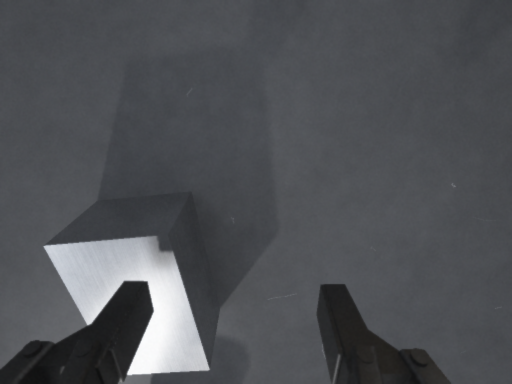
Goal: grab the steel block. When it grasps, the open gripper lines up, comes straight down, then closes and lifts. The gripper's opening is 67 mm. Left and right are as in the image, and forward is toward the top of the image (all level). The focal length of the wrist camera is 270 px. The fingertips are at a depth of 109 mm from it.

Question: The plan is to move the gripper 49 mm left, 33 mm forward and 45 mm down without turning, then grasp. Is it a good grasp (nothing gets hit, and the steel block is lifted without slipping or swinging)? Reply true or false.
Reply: false

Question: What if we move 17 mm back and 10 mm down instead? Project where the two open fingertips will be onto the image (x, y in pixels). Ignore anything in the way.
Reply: (165, 306) and (310, 308)

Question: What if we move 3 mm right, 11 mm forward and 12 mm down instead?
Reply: (164, 256) and (321, 258)

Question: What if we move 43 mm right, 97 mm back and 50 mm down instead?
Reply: (258, 341) and (351, 343)
